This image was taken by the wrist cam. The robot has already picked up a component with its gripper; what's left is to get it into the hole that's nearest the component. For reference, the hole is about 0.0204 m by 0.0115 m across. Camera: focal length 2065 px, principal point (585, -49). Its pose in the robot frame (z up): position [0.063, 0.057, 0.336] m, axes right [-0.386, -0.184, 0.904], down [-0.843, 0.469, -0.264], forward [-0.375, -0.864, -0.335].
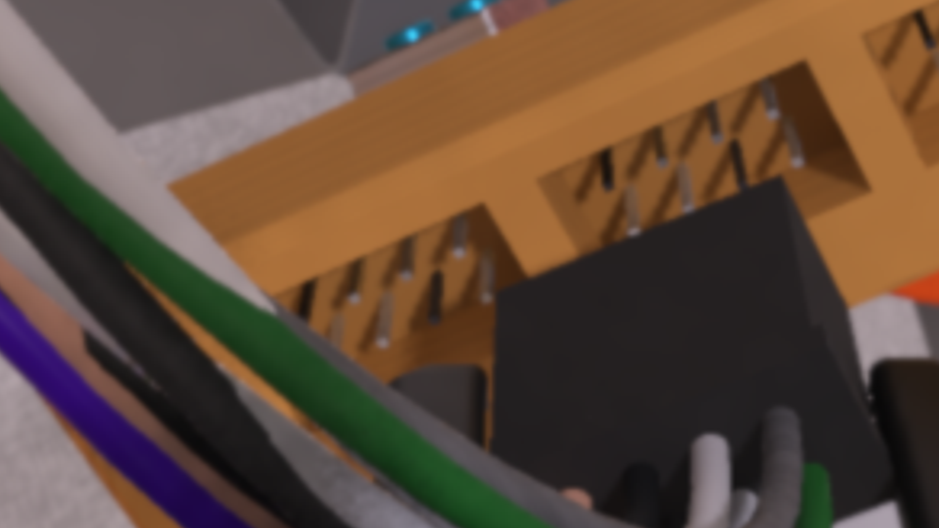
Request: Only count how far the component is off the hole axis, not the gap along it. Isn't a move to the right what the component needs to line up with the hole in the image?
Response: Yes
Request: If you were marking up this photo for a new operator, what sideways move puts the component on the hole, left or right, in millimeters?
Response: Right, 3.1 mm
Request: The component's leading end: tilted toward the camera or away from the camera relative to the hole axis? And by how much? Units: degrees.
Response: Toward, 1°
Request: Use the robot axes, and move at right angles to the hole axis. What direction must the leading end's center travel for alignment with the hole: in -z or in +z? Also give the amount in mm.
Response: +z, 3.2 mm
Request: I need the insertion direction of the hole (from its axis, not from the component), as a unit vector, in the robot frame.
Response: [0.00, -0.98, -0.22]
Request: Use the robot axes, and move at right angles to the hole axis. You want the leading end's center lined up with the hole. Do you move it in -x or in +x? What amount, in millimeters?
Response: +x, 0.3 mm
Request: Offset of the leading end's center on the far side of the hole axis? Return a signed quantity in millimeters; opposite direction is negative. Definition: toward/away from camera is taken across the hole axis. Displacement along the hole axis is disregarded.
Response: 1.1
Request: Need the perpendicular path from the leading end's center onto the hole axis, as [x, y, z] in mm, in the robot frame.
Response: [0.3, -0.7, 3.2]
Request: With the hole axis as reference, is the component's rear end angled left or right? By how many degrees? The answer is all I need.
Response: 0°
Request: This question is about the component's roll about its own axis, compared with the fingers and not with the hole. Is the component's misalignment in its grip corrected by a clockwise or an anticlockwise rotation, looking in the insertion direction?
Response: Clockwise
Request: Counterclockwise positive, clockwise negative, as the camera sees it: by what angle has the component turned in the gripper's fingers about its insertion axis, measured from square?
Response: 25°
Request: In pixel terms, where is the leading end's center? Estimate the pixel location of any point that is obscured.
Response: (672, 295)
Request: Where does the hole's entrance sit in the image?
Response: (704, 185)
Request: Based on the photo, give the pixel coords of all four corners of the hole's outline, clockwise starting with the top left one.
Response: (534, 179), (805, 58), (873, 191), (608, 306)
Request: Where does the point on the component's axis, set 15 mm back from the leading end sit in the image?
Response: (686, 443)
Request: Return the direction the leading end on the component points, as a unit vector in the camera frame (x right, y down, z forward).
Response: [-0.01, -0.41, 0.91]
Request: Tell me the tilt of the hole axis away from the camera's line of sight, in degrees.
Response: 30°
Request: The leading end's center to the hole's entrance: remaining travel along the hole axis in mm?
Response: 11.4 mm
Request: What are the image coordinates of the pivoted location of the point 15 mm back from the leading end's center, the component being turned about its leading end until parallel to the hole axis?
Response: (687, 439)
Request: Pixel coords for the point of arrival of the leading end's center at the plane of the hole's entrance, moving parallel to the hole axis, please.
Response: (662, 204)
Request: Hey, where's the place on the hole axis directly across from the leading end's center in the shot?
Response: (717, 275)
